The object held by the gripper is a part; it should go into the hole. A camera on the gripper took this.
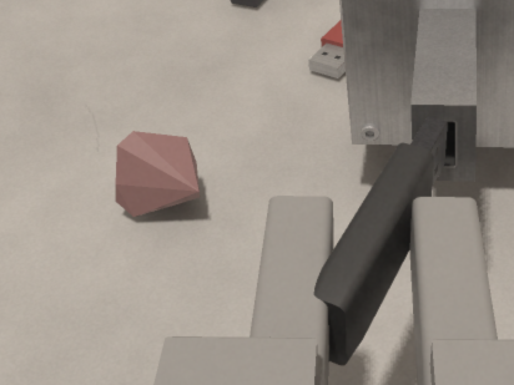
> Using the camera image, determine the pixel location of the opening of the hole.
(443, 144)

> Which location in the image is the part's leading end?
(436, 140)

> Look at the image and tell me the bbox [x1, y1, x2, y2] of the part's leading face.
[425, 115, 448, 164]

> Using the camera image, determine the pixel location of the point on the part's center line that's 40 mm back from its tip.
(356, 280)

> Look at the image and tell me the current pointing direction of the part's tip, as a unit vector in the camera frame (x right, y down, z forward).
[0.41, -0.54, 0.73]

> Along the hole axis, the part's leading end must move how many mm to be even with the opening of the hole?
2.2 mm

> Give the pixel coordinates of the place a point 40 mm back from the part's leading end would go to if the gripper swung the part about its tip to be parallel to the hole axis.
(428, 292)

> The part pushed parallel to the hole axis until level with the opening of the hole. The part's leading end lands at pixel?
(436, 133)

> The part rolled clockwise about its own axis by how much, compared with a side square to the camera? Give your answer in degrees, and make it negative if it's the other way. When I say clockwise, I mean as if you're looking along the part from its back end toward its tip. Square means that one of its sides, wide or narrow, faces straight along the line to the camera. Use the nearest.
-19

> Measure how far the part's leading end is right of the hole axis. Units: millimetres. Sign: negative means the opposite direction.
-1.6

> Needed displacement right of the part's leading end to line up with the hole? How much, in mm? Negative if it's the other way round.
1.6

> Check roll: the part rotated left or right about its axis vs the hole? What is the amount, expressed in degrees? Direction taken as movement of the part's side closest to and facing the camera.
Right, 3 degrees

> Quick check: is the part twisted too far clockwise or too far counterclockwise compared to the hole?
clockwise

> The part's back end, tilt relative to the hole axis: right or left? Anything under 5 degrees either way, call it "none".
Left

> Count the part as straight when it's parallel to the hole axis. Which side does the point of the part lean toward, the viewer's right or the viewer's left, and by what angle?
The viewer's right, 18°

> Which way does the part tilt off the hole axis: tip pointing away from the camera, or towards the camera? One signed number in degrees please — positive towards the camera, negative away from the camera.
1

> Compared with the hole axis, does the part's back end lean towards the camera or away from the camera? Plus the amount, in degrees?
Away, 1 degree

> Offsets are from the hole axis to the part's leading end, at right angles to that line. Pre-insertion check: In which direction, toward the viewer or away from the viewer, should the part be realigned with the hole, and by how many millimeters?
Away from the viewer, 2.8 mm

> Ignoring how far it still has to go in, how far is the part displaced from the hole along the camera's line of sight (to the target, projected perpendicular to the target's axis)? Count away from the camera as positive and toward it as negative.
-2.8 mm
